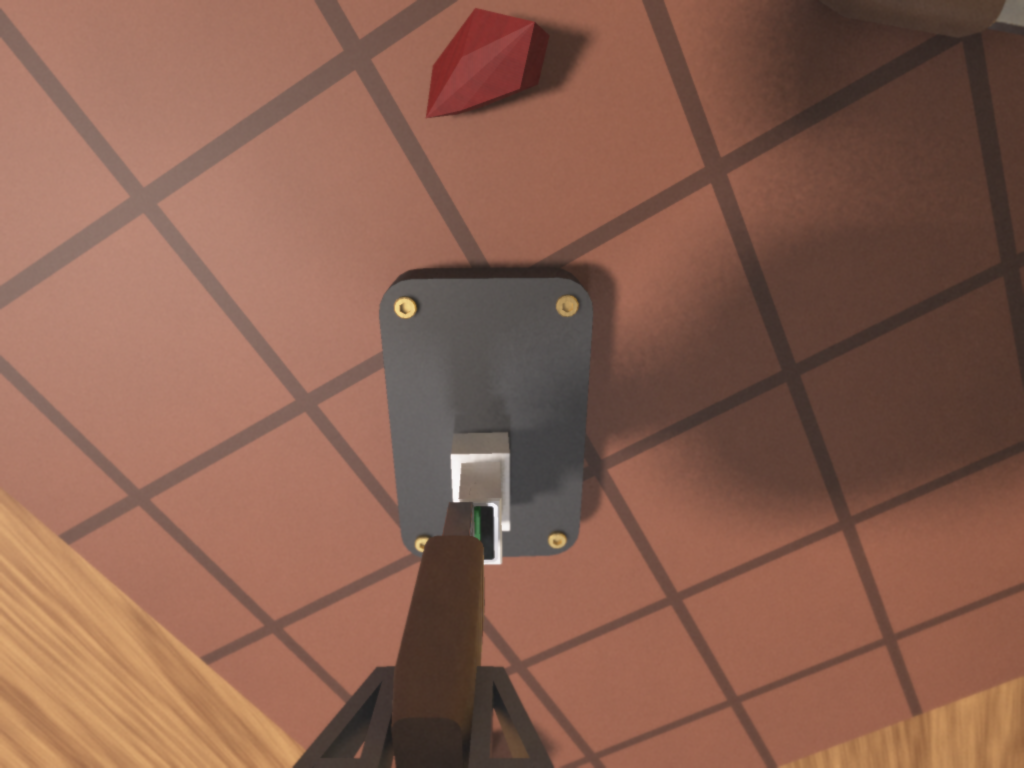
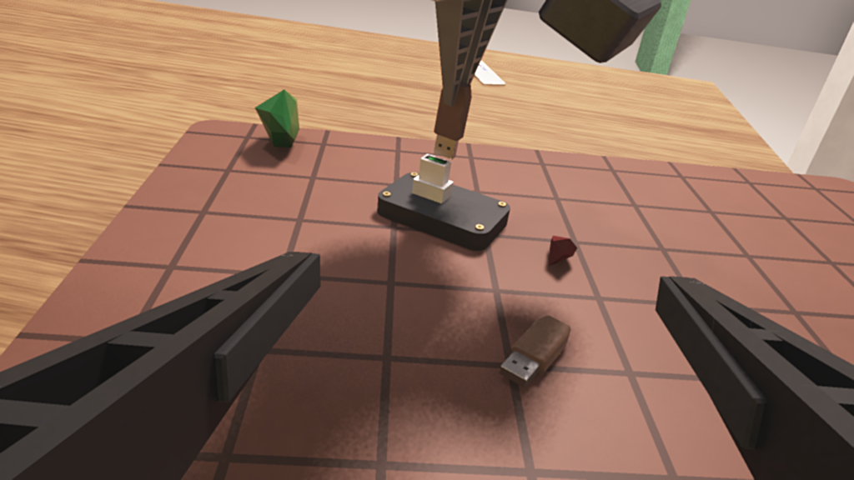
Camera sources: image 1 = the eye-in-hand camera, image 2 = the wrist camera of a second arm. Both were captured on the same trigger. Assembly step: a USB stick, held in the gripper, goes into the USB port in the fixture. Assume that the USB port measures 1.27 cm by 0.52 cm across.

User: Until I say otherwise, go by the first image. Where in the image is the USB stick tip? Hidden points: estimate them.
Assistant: (462, 529)
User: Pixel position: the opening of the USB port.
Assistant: (480, 533)
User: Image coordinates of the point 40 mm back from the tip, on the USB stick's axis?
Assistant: (430, 746)
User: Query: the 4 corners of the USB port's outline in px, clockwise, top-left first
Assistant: (465, 506), (494, 505), (494, 559), (468, 560)
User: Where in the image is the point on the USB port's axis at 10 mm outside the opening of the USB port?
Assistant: (480, 571)
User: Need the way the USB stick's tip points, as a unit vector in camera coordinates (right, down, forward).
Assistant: [0.00, -0.35, 0.94]
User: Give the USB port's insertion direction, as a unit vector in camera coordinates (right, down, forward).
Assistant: [-0.04, -0.39, 0.92]
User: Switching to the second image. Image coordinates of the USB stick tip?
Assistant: (444, 155)
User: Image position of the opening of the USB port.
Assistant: (436, 159)
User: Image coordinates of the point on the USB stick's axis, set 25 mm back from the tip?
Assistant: (452, 112)
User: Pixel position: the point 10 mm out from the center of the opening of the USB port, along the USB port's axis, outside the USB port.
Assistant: (438, 143)
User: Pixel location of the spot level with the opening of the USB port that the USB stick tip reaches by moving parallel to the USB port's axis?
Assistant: (443, 159)
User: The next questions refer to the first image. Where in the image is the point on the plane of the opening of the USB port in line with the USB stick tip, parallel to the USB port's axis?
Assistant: (462, 520)
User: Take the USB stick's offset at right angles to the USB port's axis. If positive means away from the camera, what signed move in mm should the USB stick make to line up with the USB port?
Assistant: +3 mm
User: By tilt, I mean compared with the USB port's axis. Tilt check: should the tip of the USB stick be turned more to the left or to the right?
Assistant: left
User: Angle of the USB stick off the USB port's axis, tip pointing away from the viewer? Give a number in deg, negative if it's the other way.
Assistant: 2
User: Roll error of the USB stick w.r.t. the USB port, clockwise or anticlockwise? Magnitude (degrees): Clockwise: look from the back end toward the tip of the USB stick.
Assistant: 0°
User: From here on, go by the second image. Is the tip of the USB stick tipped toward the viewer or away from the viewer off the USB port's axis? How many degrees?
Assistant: toward, 1°
